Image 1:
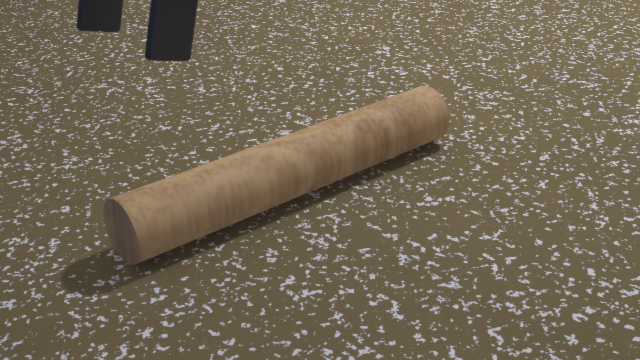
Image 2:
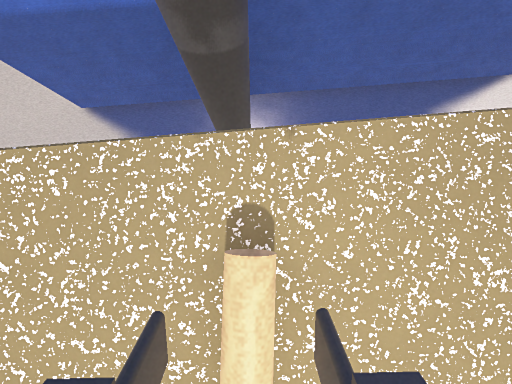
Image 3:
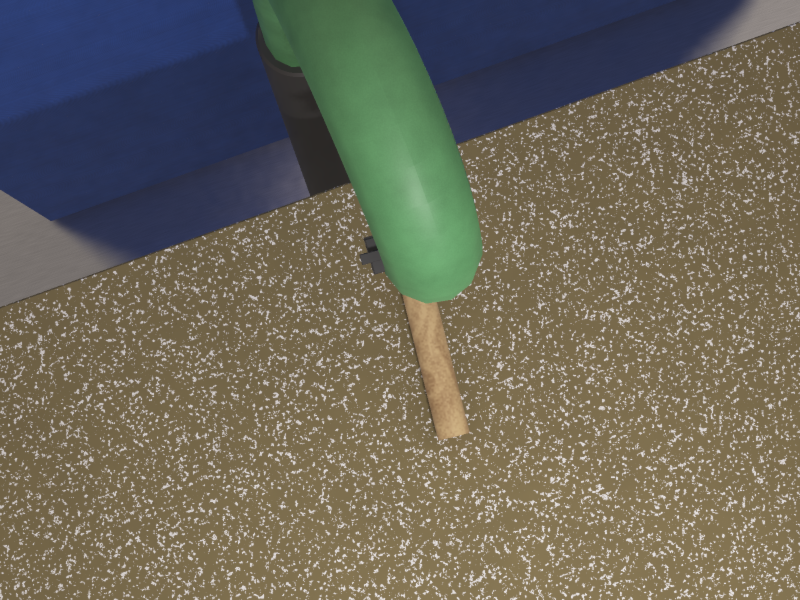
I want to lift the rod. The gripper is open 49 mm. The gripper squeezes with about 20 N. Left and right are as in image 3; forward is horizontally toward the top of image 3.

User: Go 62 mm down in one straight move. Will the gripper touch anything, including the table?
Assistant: No.
